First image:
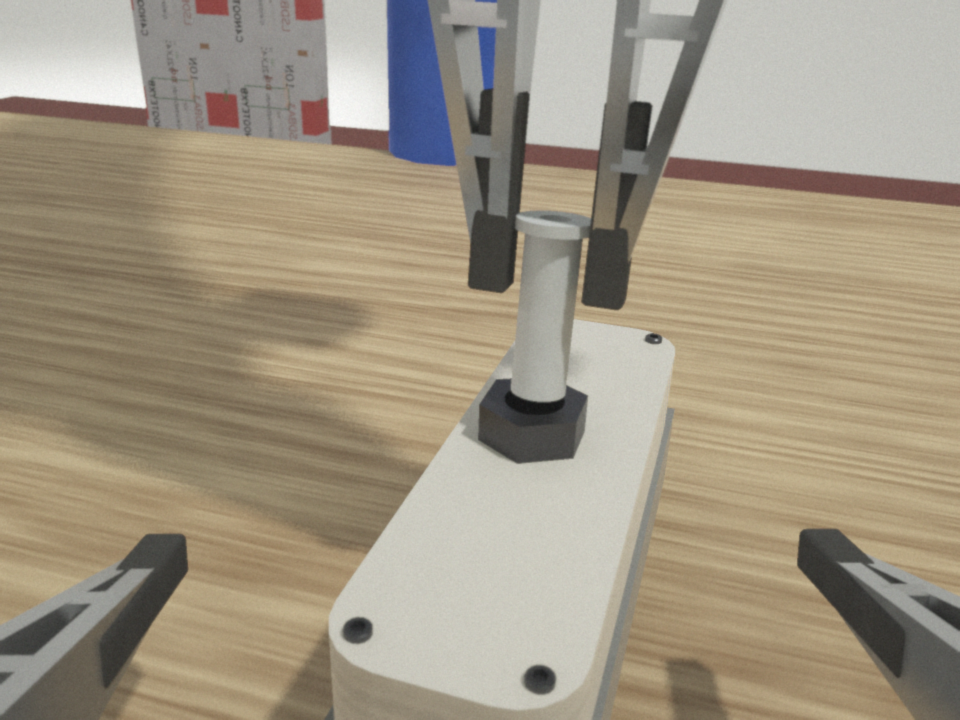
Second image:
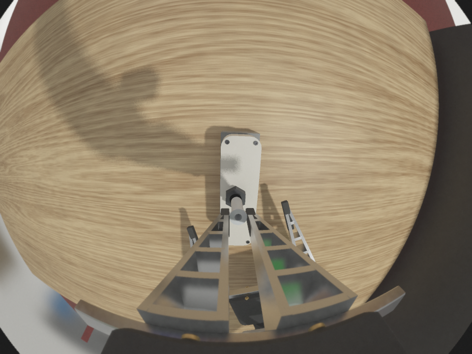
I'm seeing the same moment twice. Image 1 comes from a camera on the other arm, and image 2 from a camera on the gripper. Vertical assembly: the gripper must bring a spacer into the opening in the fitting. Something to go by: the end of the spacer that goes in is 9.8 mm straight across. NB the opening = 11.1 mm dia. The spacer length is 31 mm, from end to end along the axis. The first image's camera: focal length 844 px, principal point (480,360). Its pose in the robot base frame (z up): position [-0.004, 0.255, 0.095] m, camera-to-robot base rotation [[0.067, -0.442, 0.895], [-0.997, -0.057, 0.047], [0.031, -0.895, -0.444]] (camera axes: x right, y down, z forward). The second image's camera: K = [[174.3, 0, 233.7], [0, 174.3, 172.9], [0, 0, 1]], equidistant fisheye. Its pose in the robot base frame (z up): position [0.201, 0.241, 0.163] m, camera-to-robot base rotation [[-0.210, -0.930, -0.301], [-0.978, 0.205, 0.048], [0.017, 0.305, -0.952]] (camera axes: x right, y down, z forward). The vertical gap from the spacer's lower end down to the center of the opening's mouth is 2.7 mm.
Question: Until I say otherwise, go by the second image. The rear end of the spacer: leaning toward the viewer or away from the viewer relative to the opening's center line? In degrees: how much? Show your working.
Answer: If it were straight, the spacer would be seen about 27° from end-on
It's seen about 21° from end-on
Its rear end leans 27 - 21 = 6° toward the viewer, so its tip points away from the viewer
Answer: toward, 6°

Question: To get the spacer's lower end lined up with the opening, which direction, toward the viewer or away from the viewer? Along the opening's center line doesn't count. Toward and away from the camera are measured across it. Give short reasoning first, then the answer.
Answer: The second image: tip at (236,202), opening at (235,199)
The first image: tip at (538,390), opening at (534,399)
Let g be the gap along the axis, d the offset away from the second image's camera, and s the offset to the right in the second image
s ≈ 0.7 mm
In the second image it looks 2.4 mm out along the axis: 0.44 g + 0.9 d = 2.4
In the first image it looks 1.7 mm out along the axis: 0.88 g - 0.48 d - 0.06 s = 1.7
Solving: g = 2.7 mm, d = 1.3 mm
Answer: toward
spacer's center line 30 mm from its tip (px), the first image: (555,224)
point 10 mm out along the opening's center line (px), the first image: (537,350)
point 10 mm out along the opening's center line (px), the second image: (235,204)
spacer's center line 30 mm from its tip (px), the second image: (238,216)
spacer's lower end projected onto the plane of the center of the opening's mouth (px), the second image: (236,200)
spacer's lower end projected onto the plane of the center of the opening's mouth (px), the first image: (537,403)

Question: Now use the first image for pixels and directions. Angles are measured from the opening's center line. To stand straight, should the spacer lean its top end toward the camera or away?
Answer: toward

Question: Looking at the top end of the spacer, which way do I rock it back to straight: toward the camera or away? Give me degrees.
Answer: Toward the camera, 6°

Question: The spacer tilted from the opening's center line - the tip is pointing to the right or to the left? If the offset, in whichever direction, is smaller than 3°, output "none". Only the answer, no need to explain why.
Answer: none

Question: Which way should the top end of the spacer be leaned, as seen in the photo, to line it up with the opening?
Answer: Left
